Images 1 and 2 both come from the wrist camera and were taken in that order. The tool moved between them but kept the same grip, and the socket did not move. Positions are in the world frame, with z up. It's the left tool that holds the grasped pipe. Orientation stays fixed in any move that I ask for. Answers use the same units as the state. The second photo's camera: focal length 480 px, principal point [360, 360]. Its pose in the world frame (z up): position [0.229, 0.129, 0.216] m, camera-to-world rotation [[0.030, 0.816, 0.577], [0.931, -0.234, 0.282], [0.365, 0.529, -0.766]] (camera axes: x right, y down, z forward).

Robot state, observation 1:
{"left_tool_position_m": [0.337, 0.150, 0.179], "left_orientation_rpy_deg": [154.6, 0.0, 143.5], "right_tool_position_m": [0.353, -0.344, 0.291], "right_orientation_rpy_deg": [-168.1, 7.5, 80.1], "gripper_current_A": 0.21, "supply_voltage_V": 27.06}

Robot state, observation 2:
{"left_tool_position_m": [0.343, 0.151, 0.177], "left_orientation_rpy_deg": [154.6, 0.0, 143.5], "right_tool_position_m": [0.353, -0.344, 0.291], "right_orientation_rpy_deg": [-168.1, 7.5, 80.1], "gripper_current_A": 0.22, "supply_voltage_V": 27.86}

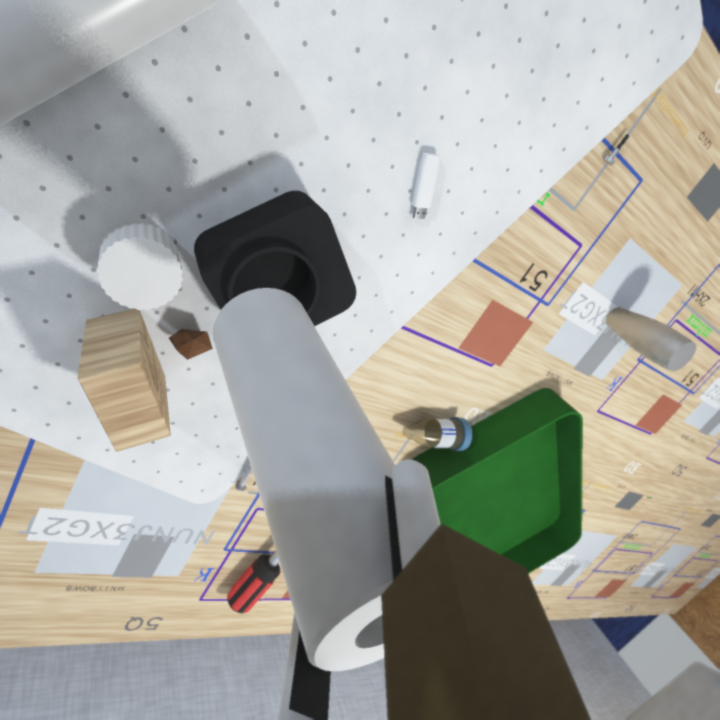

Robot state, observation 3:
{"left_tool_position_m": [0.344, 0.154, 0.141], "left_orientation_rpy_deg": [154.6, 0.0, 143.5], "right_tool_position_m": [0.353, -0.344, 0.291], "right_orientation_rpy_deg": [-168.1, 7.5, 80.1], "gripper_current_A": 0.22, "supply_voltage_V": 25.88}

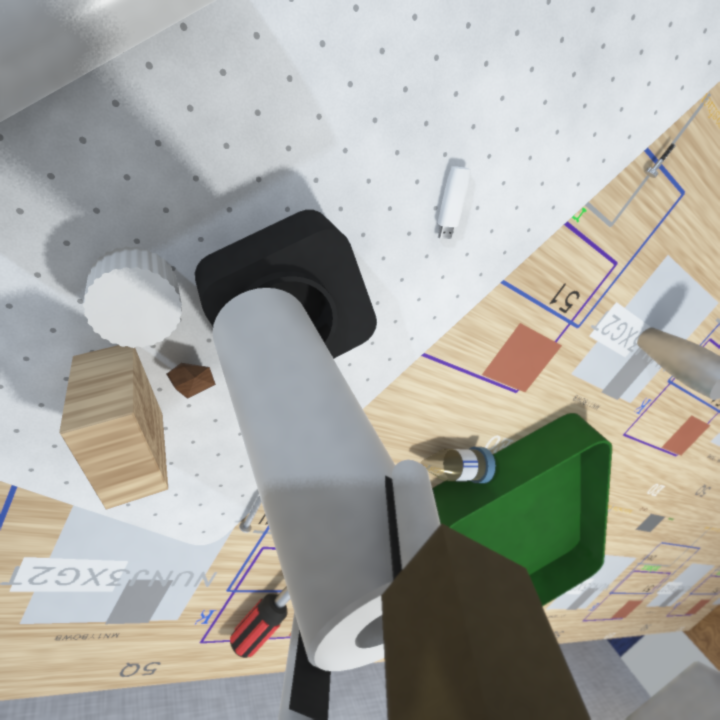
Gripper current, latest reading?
0.22 A
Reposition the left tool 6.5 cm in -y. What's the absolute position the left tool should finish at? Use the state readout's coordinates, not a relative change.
[0.344, 0.089, 0.141]
